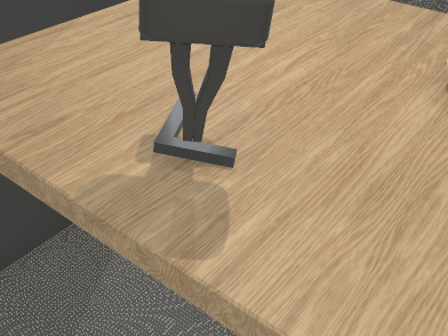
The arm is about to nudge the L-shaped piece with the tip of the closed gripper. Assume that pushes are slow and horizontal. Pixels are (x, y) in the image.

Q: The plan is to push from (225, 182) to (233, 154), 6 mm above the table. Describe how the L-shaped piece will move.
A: It slides, and turns counterclockwise by about 15° (seen from above).
